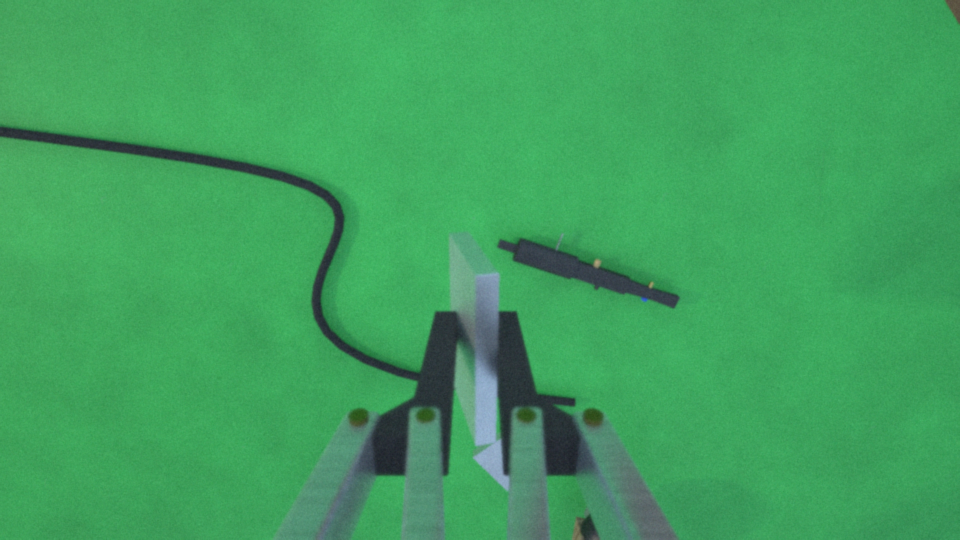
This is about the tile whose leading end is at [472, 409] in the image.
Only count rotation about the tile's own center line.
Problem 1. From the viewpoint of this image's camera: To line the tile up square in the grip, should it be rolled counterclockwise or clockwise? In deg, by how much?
Clockwise, 15 degrees

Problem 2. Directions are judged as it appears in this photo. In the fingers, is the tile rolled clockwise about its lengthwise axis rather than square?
No
